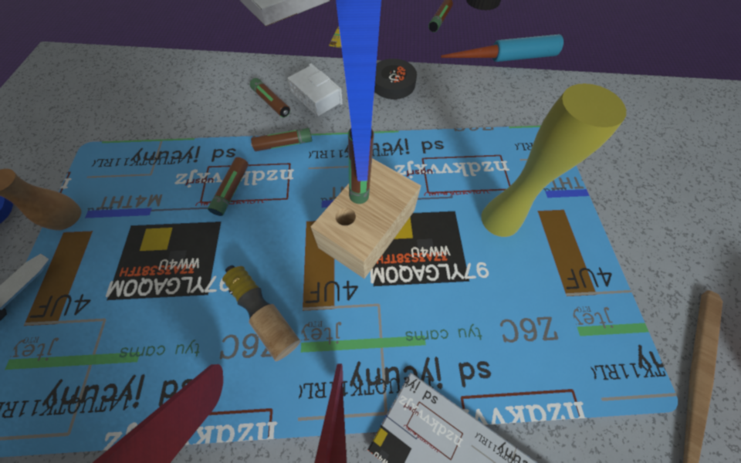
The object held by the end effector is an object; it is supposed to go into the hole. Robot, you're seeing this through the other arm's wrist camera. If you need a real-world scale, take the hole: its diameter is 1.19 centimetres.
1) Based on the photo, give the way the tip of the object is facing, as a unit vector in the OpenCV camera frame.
[-0.05, 0.46, 0.88]

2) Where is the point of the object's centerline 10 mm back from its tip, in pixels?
[359, 184]

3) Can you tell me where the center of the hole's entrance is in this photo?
[345, 216]

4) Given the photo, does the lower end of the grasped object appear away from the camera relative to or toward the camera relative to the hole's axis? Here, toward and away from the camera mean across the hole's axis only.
away

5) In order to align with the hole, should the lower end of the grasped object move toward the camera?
yes

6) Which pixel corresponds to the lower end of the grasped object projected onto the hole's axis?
[343, 199]

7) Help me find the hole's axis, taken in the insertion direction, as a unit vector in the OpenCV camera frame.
[-0.01, 0.44, 0.90]

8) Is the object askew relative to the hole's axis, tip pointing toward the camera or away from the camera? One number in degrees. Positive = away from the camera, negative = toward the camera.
-1

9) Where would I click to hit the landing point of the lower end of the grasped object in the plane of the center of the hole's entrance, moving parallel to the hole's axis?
[359, 213]

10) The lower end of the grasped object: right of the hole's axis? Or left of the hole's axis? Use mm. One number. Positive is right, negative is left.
8

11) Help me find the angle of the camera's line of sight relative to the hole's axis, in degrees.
29°

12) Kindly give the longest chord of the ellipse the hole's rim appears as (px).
21 px

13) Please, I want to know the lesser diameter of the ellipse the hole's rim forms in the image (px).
18 px

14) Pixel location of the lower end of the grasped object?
[359, 196]

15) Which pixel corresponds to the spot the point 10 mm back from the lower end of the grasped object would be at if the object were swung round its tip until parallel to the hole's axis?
[358, 185]
